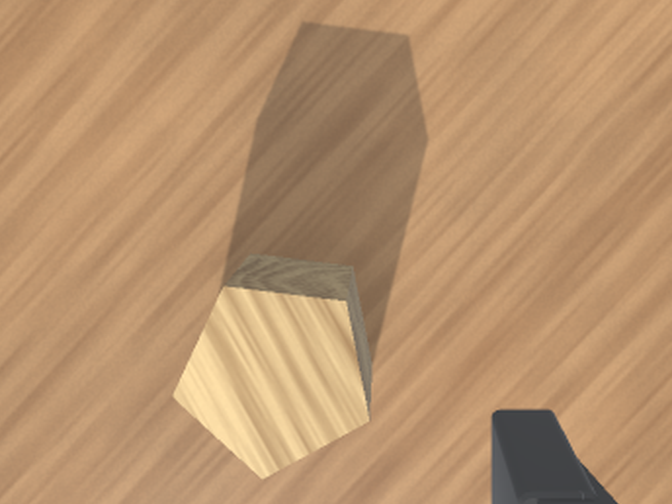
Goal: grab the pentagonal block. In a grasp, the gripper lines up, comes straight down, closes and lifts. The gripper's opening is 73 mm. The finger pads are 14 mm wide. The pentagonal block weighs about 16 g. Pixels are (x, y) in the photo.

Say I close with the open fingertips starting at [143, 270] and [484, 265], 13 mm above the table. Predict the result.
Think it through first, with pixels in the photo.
Way in: clear.
The fingers overlap it by 15 mm from their tips.
Width at the pads: 27 mm
Once gripped, the pads press on it about 20° from head-on.
Weight: about 16 g
Center of mass: [284, 351], 15 mm horizontally from the middle of where it's gripped
The pads can hold that.
Answer: It's held firmly, and lifts cleanly.
